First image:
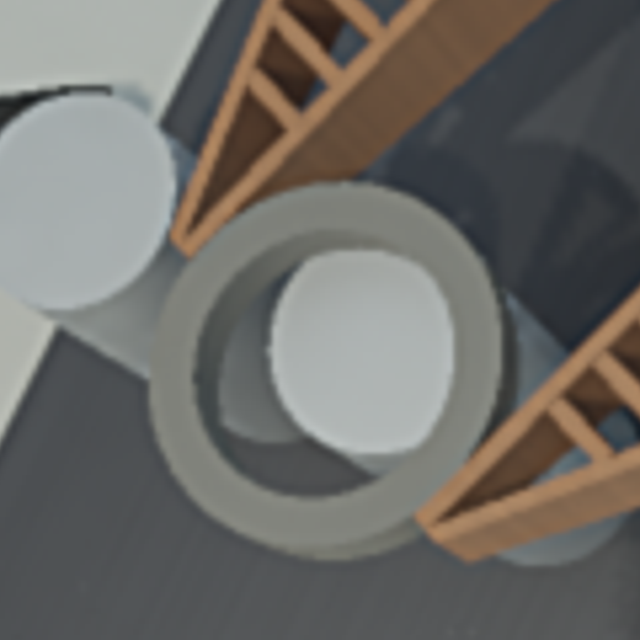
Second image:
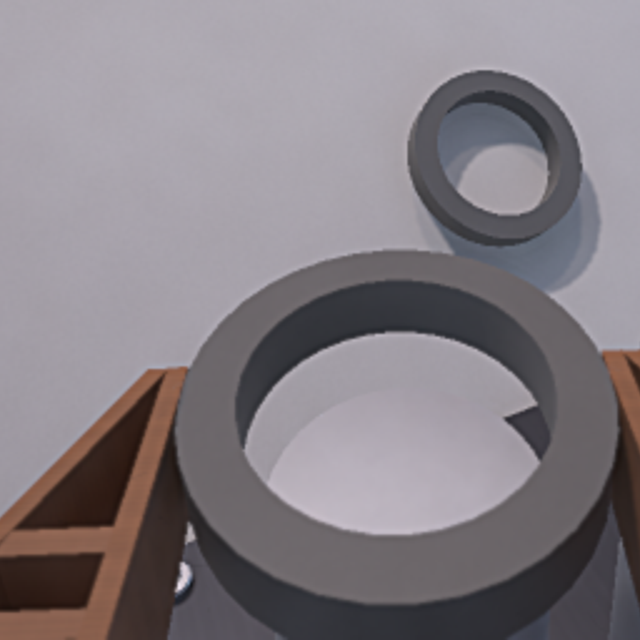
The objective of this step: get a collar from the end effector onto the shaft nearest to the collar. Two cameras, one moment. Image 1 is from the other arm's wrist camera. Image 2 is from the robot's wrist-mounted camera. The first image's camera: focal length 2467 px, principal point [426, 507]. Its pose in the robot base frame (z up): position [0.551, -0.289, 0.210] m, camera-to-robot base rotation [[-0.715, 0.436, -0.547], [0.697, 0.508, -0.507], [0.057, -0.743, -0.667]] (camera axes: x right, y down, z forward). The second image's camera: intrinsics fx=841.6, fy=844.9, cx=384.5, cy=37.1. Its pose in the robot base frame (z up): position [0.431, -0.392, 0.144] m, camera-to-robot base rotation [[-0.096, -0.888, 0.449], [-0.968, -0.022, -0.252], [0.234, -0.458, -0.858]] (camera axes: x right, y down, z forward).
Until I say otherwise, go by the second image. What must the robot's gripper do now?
Move the collar 5.0 mm toward the camera. Then guide it straight on.
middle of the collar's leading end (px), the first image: [344, 379]
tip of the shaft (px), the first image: [382, 337]
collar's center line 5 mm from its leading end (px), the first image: [325, 365]
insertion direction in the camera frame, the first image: [0.31, 0.20, 0.93]
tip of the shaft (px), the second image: [407, 501]
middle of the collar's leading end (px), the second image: [397, 442]
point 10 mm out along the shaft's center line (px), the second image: [403, 398]
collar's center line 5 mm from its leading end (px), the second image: [395, 394]
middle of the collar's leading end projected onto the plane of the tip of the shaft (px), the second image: [397, 444]
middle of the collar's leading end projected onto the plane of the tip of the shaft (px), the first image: [345, 380]
